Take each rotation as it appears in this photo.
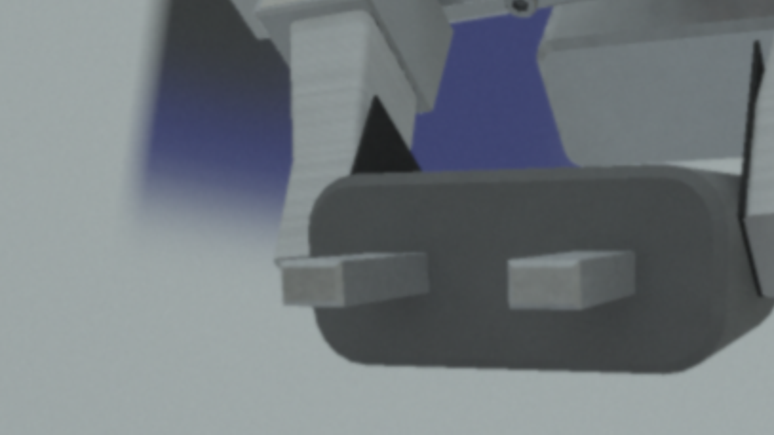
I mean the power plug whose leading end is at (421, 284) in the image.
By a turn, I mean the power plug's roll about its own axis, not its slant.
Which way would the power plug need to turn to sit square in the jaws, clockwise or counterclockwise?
counterclockwise
